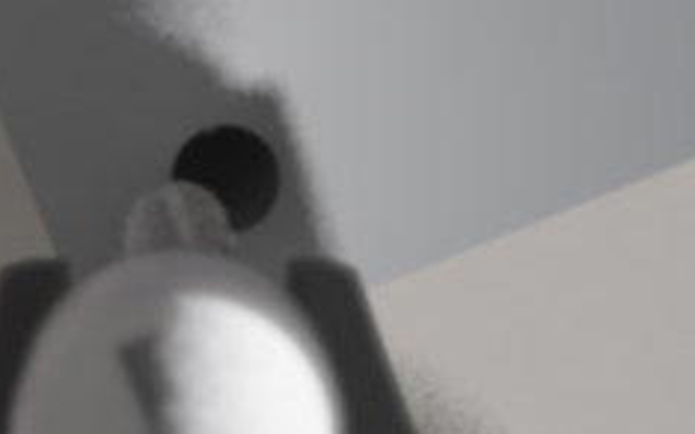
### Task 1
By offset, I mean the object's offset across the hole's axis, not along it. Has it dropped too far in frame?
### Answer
Yes

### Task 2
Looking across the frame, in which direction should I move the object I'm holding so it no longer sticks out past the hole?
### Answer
To the right.

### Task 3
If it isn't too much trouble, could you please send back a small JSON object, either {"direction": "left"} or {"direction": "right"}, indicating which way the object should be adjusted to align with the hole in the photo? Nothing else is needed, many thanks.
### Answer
{"direction": "right"}

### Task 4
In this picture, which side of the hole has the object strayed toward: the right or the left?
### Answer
It has strayed toward the left.

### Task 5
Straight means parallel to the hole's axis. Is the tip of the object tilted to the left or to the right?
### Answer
The tip is tilted to the right.
